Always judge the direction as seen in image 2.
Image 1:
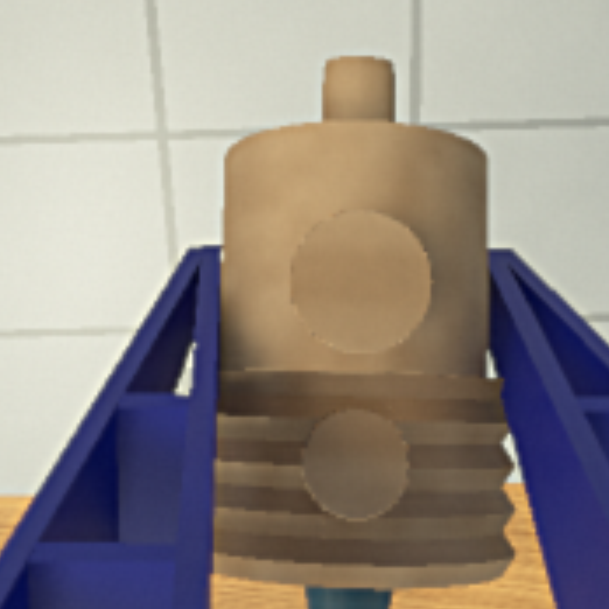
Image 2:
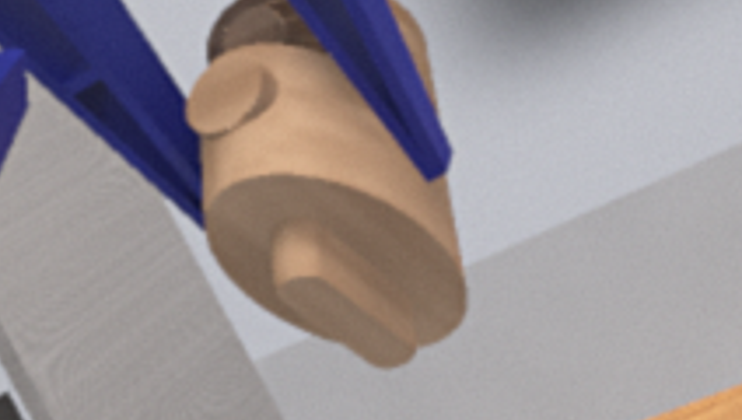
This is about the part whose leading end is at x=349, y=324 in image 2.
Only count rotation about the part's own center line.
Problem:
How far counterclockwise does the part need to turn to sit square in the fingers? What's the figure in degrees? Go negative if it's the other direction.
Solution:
3
